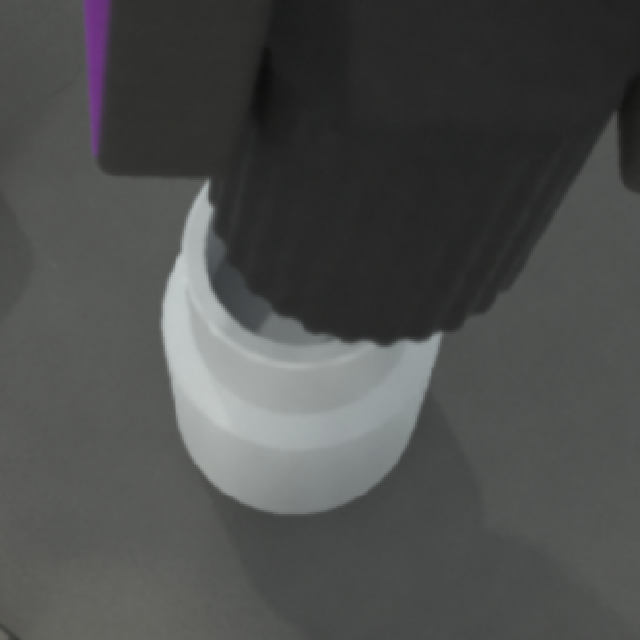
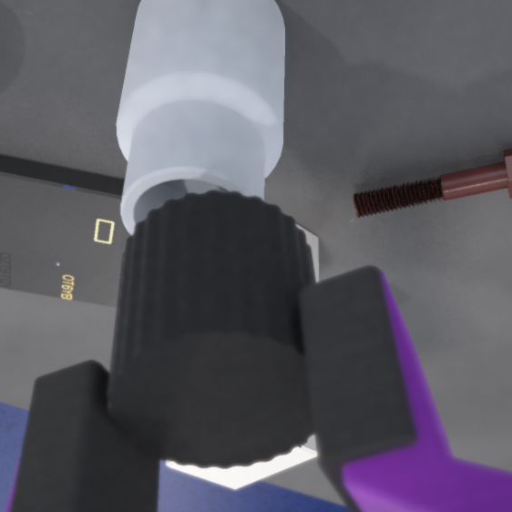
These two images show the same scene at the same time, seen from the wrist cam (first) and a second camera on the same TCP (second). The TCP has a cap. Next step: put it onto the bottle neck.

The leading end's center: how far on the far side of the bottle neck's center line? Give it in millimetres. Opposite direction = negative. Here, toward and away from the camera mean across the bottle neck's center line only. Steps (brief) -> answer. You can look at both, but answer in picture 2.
Picture 2: leading end at (218, 267), bottle neck at (191, 220)
Picture 1: leading end at (373, 193), bottle neck at (305, 247)
Let g be the gap along the axis, d the offset away from picture 2's camera, and s the offset to the right in picture 2
s ≈ 4.6 mm
In picture 2 it looks 6.4 mm out along the axis: 0.76 g + 0.65 d - 0.02 s = 6.4
In picture 1 it looks 4.4 mm out along the axis: 0.37 g - 0.83 d - 0.42 s = 4.4
Solving: g = 10.9 mm, d = -2.8 mm
So: -2.8
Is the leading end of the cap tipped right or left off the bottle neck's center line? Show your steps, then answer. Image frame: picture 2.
Leading end at (218, 267)
20 mm back along its center line: (219, 372)
If it were straight, that would be at (209, 387)
The difference has a component of 8.5 px right
At about 7.63 px/mm, that's 8.5 / 7.63 = 1.1 mm
Its tail end leans asin(1.1 / 20) = 3° that way, so its leading end points left
So: left
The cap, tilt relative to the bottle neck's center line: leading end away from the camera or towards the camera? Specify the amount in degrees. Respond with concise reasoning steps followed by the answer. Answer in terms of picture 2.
Leading end at (218, 267)
20 mm back along its center line: (219, 372)
If it were straight, that would be at (209, 387)
The difference has a component of 13.8 px towards the camera
At about 3.71 px/mm, that's 13.8 / 3.71 = 3.7 mm
Its tail end leans asin(3.7 / 20) = 11° that way, so its leading end points away from the camera
So: away, 11°
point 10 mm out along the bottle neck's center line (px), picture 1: (308, 201)
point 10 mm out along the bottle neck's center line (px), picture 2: (186, 271)
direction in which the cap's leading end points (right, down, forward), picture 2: [-0.04, -0.75, 0.67]
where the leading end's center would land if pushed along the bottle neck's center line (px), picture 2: (222, 211)
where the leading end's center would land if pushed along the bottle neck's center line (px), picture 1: (365, 243)
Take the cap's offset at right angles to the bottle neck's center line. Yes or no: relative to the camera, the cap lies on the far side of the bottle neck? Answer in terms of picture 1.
Yes
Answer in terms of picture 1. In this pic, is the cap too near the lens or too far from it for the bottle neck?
Too far
